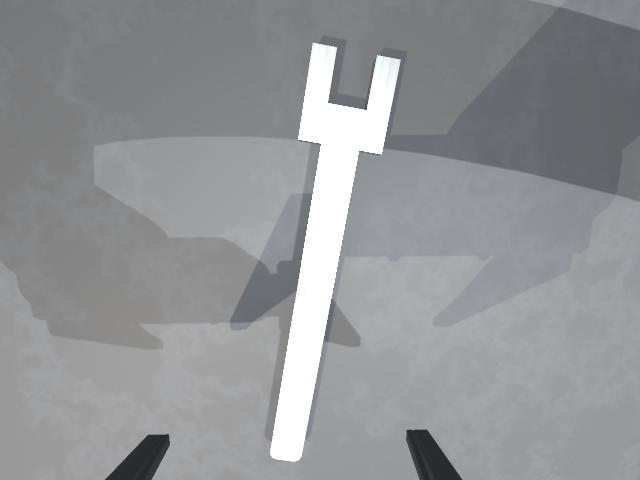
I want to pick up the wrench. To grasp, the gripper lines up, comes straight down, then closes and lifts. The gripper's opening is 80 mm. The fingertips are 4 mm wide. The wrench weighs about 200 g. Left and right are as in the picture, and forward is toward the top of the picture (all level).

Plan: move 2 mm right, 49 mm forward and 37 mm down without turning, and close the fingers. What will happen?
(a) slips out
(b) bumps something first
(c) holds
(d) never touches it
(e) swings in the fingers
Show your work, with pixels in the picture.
Open fingertips: (201, 268) and (393, 265)
Their height above the table: 5 mm
Way in: clear.
The fingers overlap it by 3 mm from their tips.
Width at the pads: 15 mm
Once gripped, the pads press on it about 10° from head-on.
Weight: about 200 g
Center of mass: (319, 259), 3 mm horizontally from the middle of where it's gripped
The pads can hold that.
Answer: c

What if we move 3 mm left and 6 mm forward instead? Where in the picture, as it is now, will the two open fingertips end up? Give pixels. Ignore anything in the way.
(157, 425) and (397, 420)

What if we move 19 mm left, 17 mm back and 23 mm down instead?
(151, 429) and (344, 426)
